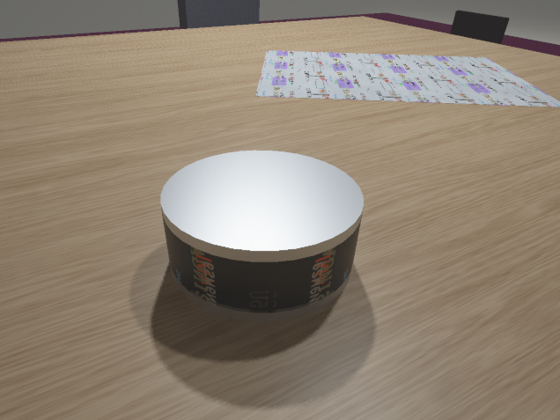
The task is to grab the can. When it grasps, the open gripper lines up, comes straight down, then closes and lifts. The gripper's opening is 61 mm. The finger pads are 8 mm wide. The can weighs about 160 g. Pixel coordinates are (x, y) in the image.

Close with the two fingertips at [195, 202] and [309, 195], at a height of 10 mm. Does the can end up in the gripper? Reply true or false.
false
